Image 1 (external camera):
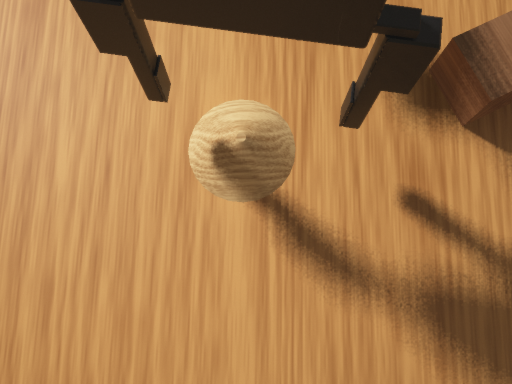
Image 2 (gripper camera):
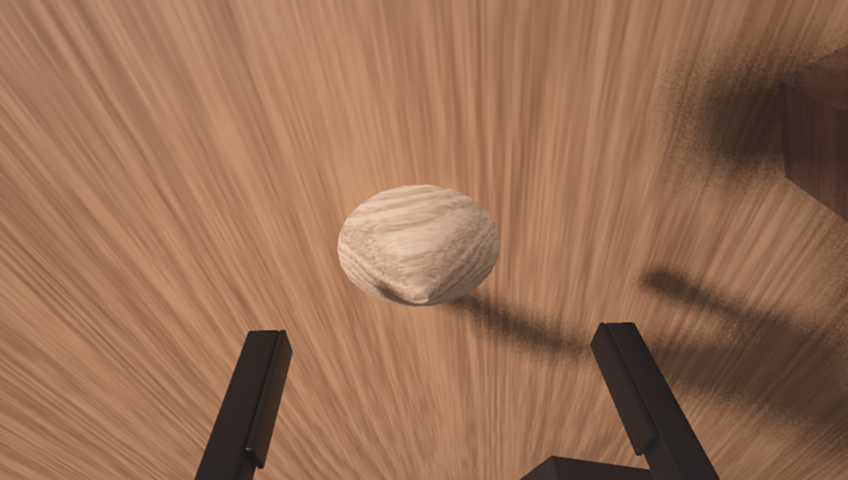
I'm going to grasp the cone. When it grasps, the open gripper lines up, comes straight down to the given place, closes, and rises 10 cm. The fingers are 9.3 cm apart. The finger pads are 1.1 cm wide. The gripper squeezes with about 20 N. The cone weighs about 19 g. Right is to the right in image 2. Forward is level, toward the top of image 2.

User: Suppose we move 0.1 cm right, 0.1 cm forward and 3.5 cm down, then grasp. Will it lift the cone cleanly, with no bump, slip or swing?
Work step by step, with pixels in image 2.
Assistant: Open fingertips: (312, 260) and (563, 256)
Their height above the table: 1.6 cm
Way in: clear.
The fingers overlap it by 0.7 cm from their tips.
They meet a corner or a slope.
That's too steep for friction to hold.
Answer: No.

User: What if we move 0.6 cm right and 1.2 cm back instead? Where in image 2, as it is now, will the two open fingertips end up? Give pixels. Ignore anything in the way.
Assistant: (316, 363) and (601, 356)

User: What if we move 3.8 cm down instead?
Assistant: (311, 256) and (558, 252)
